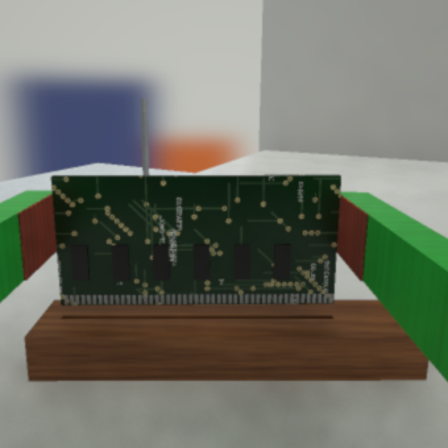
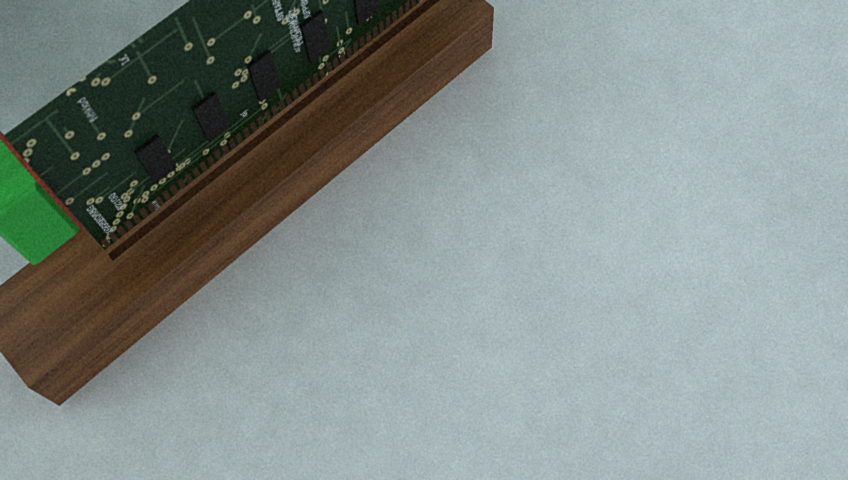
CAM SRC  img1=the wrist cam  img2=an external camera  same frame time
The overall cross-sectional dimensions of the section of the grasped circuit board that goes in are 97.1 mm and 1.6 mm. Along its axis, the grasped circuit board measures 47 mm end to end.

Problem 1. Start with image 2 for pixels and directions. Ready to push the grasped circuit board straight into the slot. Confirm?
Yes. It's lined up and straight, so push it straight in.
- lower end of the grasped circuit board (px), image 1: (198, 303)
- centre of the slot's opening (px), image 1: (198, 317)
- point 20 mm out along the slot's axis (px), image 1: (197, 265)
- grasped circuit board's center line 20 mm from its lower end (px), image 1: (197, 251)
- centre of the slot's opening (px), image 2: (282, 120)
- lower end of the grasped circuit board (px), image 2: (278, 109)
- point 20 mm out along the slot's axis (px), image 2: (265, 71)
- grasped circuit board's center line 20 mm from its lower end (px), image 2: (262, 58)
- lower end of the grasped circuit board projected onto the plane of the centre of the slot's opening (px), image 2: (282, 121)
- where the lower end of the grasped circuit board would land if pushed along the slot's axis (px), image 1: (198, 316)

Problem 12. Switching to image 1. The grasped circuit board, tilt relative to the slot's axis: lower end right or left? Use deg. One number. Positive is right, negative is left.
0
